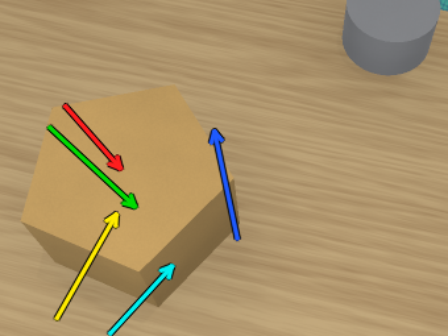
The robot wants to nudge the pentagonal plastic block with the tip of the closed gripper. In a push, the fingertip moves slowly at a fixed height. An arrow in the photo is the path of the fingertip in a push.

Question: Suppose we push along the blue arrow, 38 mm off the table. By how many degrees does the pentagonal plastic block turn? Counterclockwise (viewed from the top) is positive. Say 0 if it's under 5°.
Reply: 36

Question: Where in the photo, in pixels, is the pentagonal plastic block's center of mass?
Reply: [135, 194]

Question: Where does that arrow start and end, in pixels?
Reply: From [237, 238] to [214, 131]
